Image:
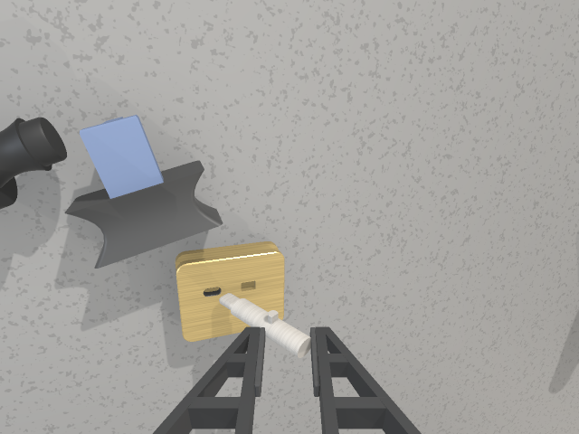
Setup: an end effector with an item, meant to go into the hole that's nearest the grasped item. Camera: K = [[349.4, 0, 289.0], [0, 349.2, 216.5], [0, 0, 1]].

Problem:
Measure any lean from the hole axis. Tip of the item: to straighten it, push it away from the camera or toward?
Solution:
Away
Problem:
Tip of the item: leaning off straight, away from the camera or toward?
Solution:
Toward
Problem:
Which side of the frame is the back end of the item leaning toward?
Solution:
Right
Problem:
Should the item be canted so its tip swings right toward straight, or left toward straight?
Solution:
Right
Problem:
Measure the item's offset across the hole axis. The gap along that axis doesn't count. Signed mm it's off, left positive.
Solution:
-4 mm
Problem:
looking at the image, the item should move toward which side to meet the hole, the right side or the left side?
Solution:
the left side
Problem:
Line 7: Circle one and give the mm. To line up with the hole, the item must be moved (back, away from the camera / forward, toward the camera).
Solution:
Forward, toward the camera, 3 mm
